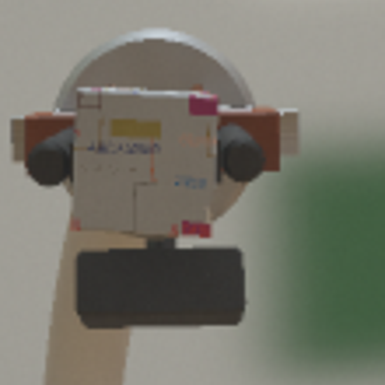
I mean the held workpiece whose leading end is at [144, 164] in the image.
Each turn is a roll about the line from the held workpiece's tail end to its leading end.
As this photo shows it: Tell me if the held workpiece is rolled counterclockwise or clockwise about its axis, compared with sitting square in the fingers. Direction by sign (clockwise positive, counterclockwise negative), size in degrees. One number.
+4

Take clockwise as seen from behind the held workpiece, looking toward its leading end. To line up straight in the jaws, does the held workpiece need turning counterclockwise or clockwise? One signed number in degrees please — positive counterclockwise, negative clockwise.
-4
